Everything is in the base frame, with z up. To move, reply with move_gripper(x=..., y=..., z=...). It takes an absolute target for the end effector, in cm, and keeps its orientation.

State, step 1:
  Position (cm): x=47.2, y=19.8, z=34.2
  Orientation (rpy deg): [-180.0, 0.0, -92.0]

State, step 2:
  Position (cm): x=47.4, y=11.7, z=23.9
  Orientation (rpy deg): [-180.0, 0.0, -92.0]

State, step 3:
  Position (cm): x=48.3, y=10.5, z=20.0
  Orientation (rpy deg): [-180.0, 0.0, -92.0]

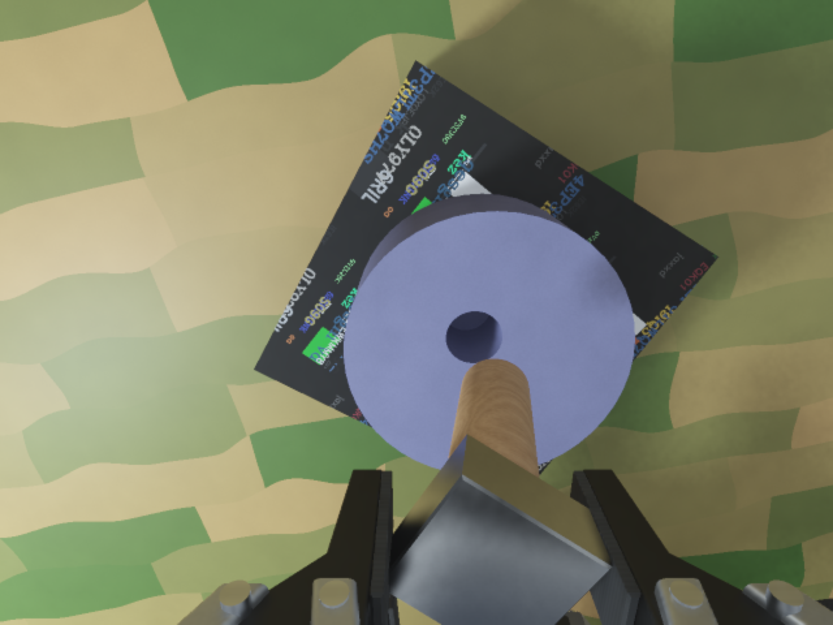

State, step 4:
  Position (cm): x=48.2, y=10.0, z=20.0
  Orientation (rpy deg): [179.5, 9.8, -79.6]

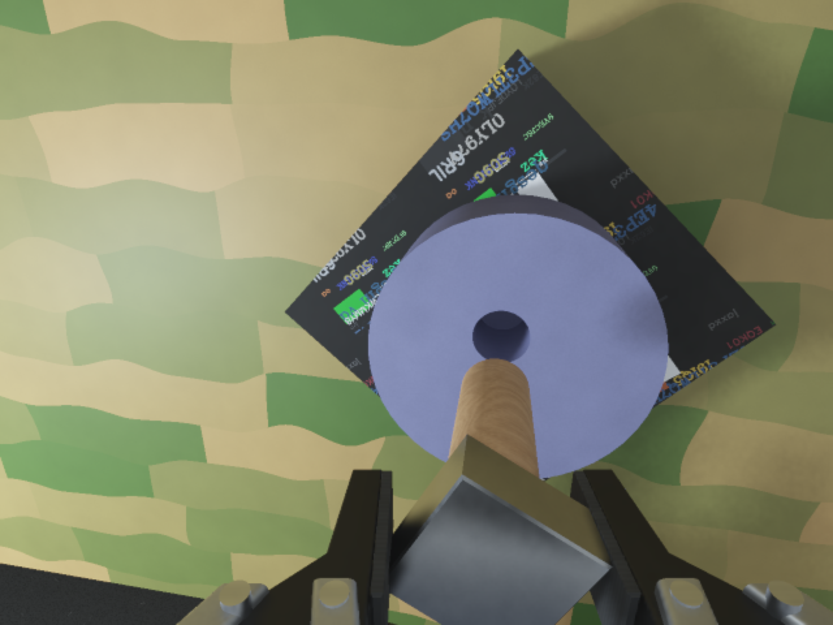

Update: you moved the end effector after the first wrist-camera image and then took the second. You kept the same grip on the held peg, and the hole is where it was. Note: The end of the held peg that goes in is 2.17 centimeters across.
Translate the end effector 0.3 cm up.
move_gripper(x=48.2, y=10.0, z=20.3)
